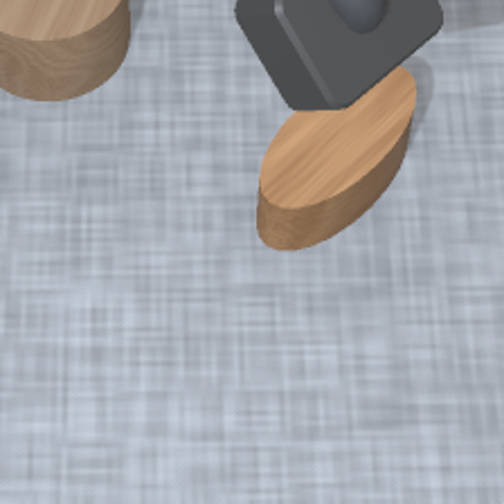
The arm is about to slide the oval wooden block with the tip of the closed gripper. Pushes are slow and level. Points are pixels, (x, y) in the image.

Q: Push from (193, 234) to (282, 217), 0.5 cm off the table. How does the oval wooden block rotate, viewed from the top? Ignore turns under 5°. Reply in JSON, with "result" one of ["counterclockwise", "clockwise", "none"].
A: {"result": "counterclockwise"}
